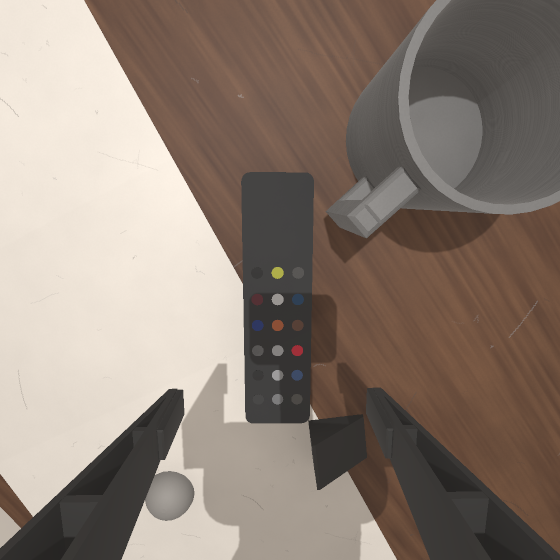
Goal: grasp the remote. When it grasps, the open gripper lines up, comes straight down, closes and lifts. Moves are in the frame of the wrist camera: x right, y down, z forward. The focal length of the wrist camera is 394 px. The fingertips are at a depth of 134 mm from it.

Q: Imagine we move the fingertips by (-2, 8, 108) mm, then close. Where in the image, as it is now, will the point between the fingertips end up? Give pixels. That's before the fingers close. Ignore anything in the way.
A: (275, 360)

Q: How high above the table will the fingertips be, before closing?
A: 14 mm

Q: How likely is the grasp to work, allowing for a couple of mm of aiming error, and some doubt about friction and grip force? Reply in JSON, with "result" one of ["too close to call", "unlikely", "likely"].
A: {"result": "too close to call"}

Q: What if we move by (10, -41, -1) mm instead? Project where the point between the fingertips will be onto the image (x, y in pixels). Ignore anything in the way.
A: (303, 279)

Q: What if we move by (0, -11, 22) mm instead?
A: (276, 357)
